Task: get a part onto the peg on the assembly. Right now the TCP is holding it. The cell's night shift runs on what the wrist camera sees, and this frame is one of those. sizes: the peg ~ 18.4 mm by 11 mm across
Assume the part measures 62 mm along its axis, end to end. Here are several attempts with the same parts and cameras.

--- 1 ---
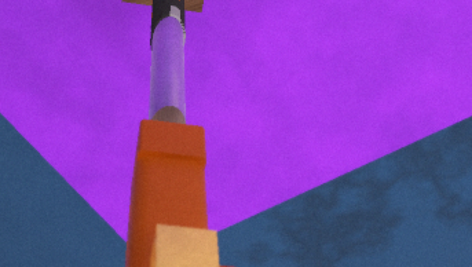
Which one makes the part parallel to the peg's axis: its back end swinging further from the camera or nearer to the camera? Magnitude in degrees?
0°

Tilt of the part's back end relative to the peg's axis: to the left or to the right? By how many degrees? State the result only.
0°

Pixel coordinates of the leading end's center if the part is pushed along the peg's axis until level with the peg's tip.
(166, 132)

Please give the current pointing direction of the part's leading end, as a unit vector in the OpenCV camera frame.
[0.00, -0.65, 0.76]

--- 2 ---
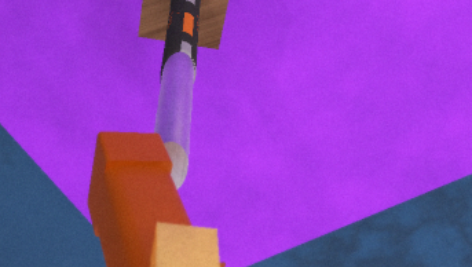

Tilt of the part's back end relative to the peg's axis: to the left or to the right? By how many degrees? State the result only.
17° right

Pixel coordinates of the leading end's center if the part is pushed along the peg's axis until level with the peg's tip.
(124, 162)

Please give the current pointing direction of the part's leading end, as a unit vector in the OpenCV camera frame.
[-0.25, -0.60, 0.76]

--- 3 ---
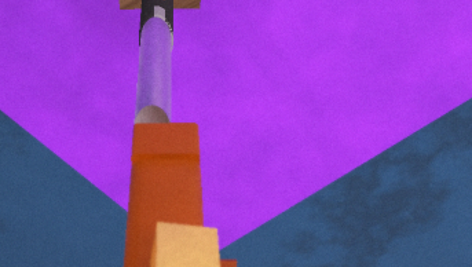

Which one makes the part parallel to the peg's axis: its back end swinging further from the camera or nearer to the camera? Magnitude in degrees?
0°

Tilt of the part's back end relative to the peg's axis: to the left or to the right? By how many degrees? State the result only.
0°

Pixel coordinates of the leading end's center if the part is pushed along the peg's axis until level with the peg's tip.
(166, 131)

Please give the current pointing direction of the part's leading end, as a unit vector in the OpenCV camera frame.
[0.00, -0.65, 0.76]

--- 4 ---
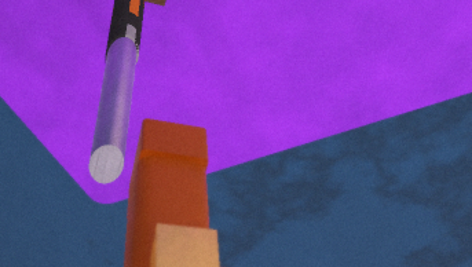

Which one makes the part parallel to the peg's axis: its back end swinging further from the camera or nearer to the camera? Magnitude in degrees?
8° further

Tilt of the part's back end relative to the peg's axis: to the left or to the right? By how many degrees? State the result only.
1° right

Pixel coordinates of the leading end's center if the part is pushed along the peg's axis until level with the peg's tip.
(169, 114)

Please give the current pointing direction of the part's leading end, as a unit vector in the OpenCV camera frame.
[0.00, -0.65, 0.76]

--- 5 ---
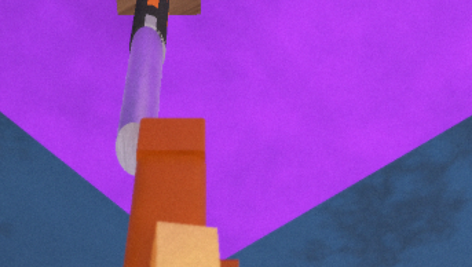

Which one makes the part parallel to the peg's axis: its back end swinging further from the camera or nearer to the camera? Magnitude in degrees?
2° nearer

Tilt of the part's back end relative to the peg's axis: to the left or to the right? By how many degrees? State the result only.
0°

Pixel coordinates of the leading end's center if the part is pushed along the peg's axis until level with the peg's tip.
(174, 150)

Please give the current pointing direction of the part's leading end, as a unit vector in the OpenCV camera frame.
[0.04, -0.68, 0.74]

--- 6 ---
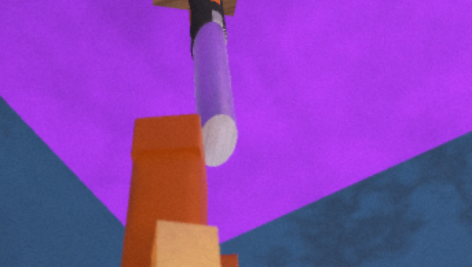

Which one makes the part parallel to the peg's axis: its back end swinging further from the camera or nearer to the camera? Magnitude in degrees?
3° nearer

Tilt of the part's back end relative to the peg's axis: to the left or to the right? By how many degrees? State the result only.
2° left

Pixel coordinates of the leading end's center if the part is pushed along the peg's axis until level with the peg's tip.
(172, 136)

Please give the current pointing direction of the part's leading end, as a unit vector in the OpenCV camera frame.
[0.03, -0.69, 0.73]
